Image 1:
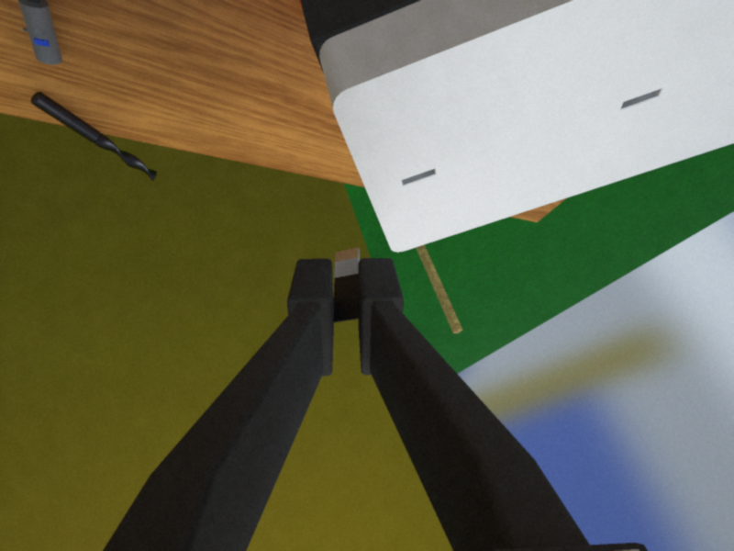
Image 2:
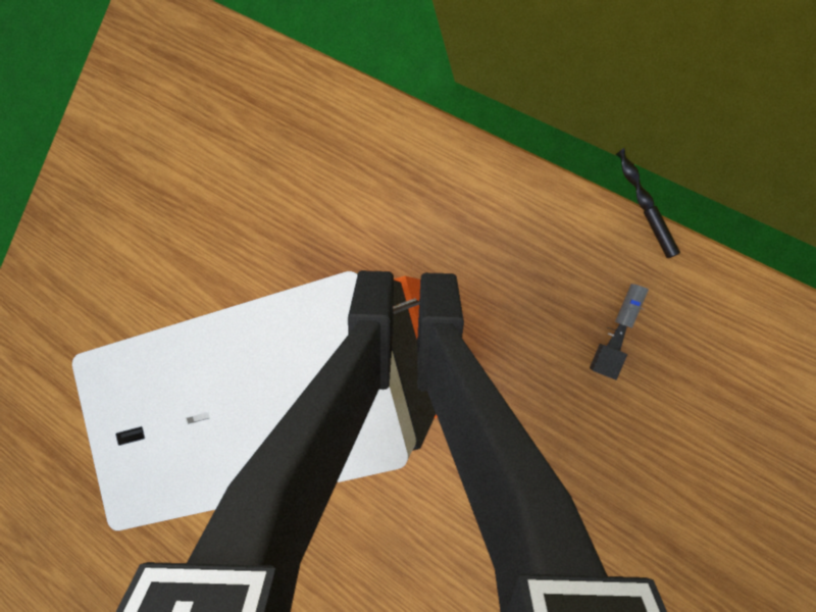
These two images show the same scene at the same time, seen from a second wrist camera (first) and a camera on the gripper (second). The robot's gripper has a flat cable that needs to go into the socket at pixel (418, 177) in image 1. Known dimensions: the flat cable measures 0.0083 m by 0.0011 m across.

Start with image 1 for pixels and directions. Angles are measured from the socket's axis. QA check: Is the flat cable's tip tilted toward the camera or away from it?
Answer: The tip is tilted 6.1° away from the camera.

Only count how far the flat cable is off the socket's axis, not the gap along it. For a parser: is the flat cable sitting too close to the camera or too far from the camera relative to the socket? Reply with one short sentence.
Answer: It is too far from the camera.

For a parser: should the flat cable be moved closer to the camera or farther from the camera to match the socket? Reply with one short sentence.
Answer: It should be moved closer to the camera.

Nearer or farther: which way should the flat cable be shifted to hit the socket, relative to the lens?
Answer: Nearer

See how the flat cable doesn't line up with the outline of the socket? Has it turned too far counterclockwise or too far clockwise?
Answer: counterclockwise

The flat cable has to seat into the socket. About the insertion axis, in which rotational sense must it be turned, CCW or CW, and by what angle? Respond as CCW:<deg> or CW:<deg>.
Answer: CW:4.5

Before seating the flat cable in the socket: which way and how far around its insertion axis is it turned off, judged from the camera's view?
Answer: counterclockwise 4.5°

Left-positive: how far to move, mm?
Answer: -27.2 mm

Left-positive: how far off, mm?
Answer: 27.2 mm

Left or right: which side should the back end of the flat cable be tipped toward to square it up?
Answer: Right

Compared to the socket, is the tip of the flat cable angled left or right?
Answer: Right.

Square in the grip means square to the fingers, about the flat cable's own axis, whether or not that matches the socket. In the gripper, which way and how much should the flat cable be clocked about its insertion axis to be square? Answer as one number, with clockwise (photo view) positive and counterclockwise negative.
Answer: 22.2°

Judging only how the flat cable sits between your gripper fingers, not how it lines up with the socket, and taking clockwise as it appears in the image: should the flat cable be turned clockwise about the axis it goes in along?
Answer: Yes

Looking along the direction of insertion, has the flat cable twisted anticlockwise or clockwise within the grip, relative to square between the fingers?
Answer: anticlockwise
